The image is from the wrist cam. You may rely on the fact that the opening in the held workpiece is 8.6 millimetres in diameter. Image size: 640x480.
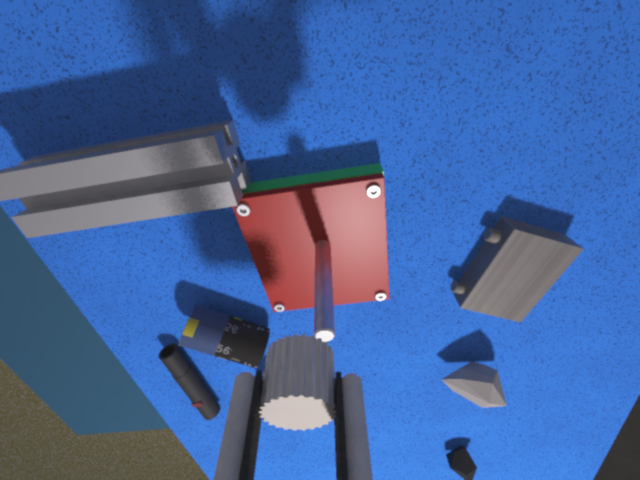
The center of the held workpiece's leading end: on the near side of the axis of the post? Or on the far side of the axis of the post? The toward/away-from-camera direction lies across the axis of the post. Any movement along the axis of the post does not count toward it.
Near side
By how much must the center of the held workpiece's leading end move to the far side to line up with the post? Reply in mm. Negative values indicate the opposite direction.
9
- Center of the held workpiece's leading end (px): (300, 354)
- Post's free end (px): (324, 336)
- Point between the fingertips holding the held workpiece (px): (299, 382)
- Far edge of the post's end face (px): (324, 341)
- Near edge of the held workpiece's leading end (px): (300, 335)
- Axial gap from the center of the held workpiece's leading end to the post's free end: 13 mm
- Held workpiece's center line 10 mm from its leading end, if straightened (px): (299, 382)
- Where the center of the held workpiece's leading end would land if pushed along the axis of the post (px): (302, 322)
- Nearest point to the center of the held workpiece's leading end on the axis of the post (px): (325, 367)
